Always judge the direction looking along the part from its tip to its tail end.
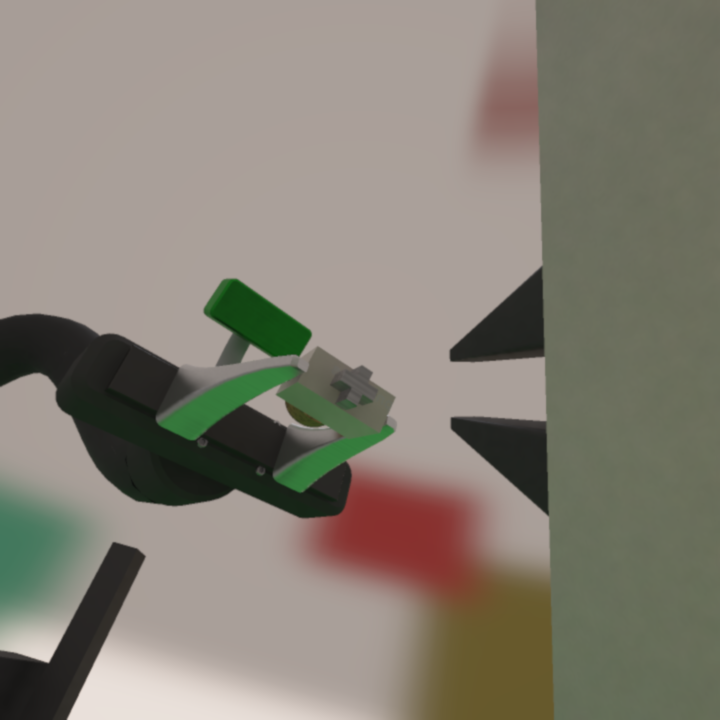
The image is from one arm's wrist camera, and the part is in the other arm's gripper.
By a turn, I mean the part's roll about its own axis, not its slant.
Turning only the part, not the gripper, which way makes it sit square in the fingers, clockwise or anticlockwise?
anticlockwise
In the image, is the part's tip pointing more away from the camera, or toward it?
toward
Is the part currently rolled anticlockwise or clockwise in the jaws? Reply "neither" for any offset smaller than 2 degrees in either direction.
clockwise
